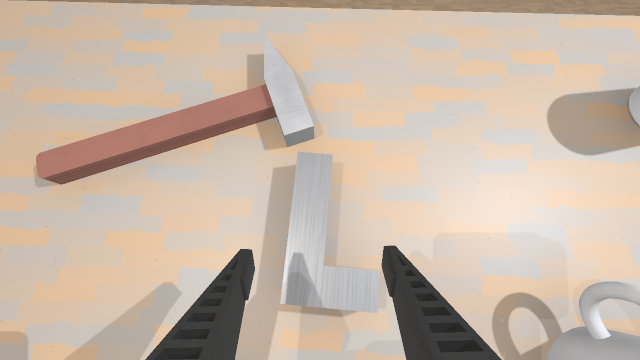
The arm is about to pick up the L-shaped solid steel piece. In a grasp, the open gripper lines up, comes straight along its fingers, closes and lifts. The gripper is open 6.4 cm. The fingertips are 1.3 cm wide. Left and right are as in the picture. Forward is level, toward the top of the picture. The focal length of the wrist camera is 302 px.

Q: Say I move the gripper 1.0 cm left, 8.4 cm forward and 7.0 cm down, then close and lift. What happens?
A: It swings in the fingers, since they grip too far from its center of mass.

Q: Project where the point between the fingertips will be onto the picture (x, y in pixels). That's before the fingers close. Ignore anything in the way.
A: [306, 151]

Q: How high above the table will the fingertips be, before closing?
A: 1.9 cm

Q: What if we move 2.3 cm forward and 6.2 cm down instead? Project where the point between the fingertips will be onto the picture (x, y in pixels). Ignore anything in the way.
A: [318, 227]

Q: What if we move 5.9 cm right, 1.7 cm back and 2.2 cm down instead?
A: [423, 289]

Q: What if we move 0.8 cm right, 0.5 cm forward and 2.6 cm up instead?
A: [336, 242]

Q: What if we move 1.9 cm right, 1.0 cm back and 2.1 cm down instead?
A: [351, 277]
